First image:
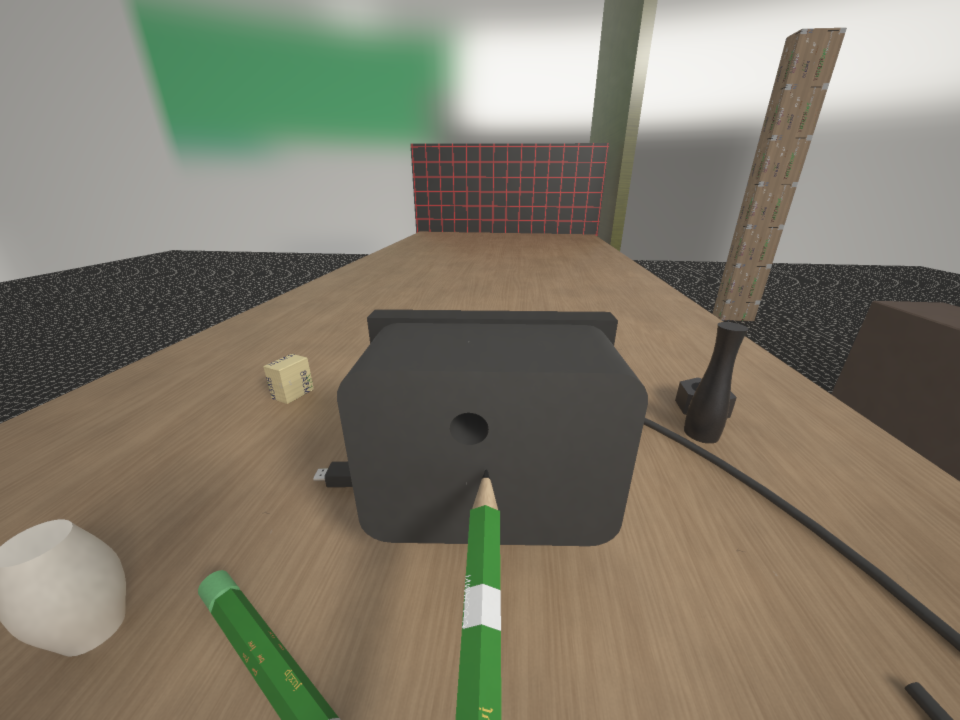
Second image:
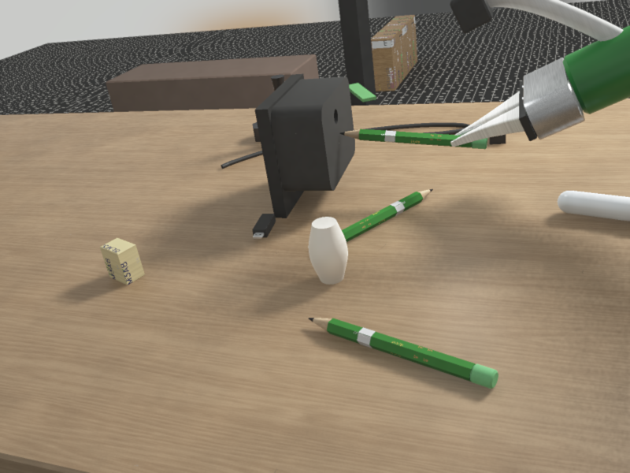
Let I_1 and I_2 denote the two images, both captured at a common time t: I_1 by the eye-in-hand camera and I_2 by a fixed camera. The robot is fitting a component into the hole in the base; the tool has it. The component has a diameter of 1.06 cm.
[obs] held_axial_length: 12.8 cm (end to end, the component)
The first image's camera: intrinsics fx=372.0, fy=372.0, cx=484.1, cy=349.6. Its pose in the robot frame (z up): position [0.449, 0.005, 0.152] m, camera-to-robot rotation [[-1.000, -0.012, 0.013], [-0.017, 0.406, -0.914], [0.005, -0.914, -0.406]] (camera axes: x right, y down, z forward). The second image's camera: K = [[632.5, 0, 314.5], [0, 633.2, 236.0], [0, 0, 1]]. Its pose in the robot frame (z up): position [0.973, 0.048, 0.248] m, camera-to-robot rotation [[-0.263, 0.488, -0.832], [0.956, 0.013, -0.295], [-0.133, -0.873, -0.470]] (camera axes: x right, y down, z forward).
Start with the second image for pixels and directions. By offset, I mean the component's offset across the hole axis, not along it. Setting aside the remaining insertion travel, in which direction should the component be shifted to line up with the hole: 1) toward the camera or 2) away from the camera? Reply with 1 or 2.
1
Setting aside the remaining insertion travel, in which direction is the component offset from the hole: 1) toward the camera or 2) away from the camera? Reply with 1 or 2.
2
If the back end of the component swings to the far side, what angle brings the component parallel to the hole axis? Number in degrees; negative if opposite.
-1
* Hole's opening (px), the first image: [469, 429]
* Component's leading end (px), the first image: [486, 470]
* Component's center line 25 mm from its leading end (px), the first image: [484, 536]
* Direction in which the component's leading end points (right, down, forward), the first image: [0.03, -0.50, 0.87]
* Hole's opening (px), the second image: [335, 116]
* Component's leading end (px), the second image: [340, 133]
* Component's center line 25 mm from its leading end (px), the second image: [367, 135]
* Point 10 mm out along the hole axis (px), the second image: [347, 116]
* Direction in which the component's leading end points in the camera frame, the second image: [-0.96, -0.11, 0.26]
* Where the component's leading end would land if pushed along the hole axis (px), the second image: [339, 133]
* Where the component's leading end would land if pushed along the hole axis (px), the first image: [486, 470]
